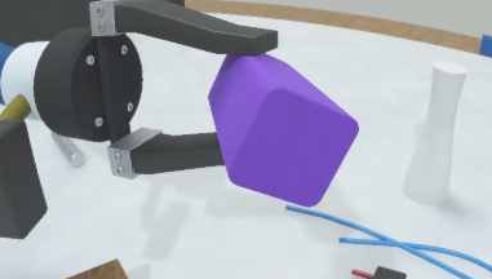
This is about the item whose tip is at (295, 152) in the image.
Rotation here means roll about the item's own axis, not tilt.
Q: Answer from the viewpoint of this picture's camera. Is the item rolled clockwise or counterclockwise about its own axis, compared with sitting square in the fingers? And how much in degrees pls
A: Clockwise, 26°
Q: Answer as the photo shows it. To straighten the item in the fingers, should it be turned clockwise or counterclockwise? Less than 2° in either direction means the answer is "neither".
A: Counterclockwise
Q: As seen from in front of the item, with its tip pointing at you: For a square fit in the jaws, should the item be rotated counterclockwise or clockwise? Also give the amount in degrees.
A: Counterclockwise, 26°
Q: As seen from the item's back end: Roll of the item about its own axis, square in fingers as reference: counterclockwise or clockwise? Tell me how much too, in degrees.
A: Counterclockwise, 26°
